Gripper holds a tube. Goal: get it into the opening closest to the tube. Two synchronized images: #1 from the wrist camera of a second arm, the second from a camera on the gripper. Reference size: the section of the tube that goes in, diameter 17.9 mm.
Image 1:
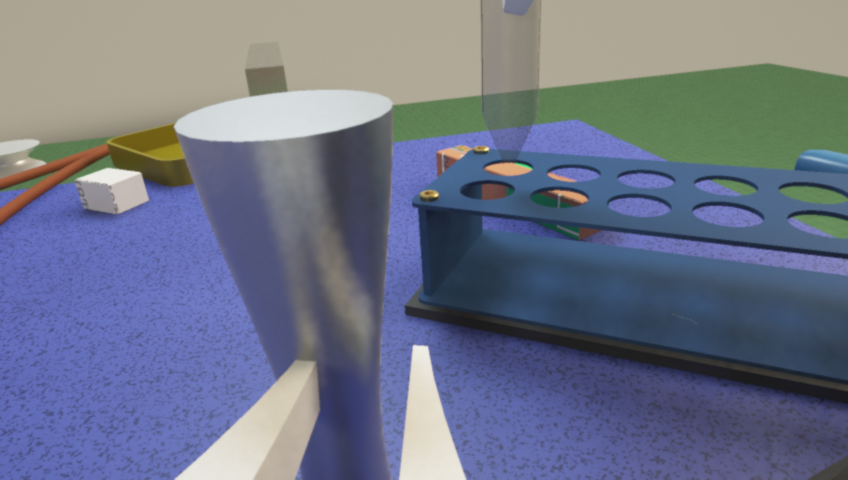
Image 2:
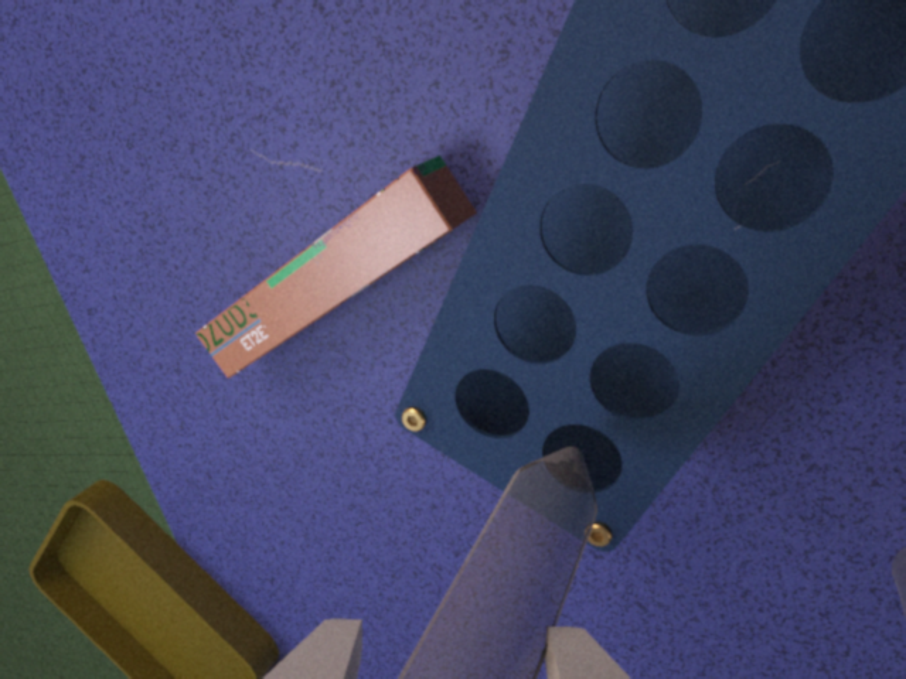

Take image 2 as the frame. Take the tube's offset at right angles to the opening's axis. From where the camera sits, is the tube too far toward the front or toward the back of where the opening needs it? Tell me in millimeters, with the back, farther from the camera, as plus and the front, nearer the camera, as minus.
-7 mm
